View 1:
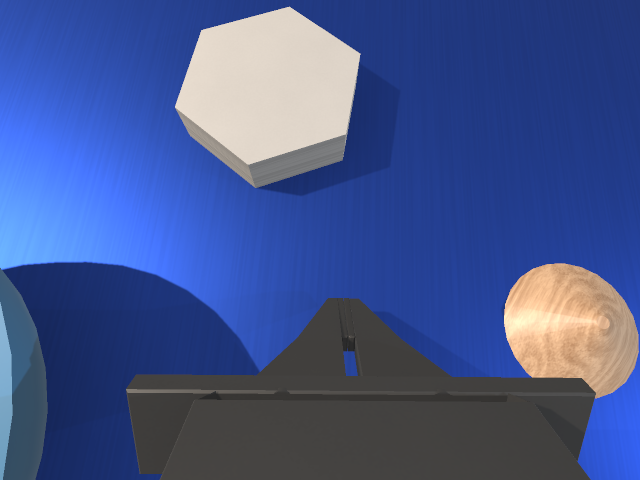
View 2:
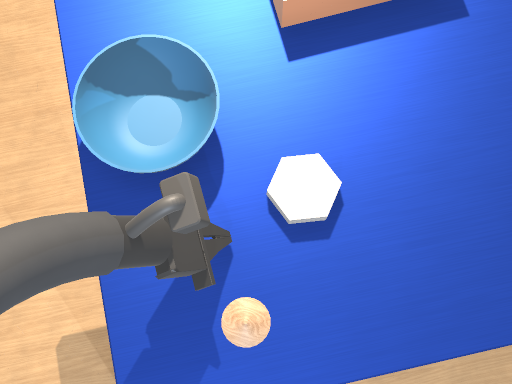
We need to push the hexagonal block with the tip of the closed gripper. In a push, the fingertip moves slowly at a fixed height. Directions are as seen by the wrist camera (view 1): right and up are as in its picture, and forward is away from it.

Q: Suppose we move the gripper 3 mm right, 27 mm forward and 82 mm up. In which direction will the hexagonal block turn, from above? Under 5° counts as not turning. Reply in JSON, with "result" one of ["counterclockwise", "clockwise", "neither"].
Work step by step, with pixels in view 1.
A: The push goes from (342, 304) to (345, 108).
In view 1, it goes mostly up.
The center of mass is at (272, 95).
The push's line passes right of the center of mass.
Pushing up, right of the center of mass, turns it counterclockwise.
Answer: {"result": "counterclockwise"}

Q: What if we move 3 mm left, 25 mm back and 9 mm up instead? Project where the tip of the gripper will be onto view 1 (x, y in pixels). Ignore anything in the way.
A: (337, 288)

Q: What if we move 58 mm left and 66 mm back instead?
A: (82, 356)

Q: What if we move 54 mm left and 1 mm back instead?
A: (197, 304)

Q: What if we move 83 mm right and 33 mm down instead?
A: (565, 393)

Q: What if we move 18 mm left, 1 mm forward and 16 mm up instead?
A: (295, 260)

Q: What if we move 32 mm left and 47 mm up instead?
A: (257, 179)
